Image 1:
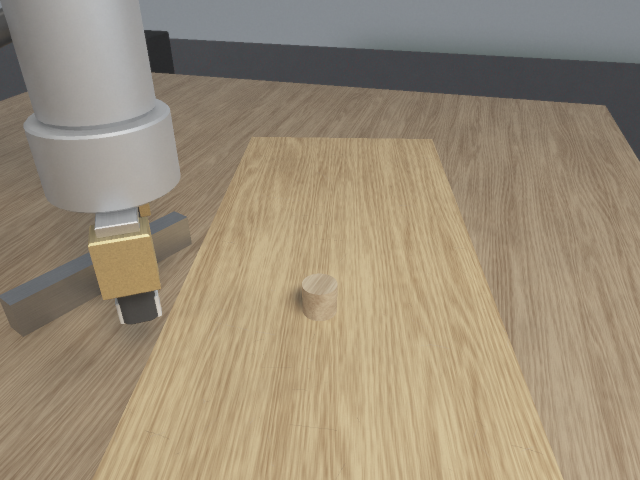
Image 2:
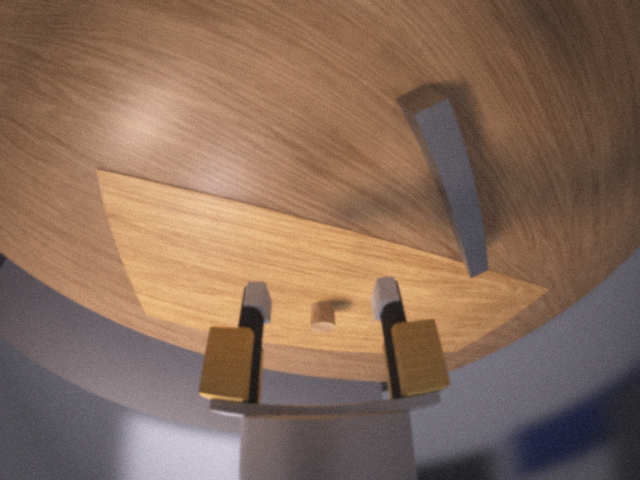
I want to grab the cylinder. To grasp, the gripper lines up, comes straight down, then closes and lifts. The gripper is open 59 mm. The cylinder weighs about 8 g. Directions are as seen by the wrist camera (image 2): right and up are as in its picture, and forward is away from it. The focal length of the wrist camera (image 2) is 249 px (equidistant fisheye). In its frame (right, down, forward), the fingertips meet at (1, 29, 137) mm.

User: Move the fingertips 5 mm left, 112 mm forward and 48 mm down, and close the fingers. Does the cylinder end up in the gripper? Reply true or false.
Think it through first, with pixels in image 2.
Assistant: Open fingertips: (287, 315) and (344, 313)
Their height above the table: 13 mm
Way in: clear.
The fingers overlap it by 11 mm from their tips.
Width at the pads: 25 mm
Once gripped, the pads press on it head-on.
Weight: about 8 g
Center of mass: (322, 316), 6 mm horizontally from the middle of where it's gripped
The pads can hold that.
Answer: true
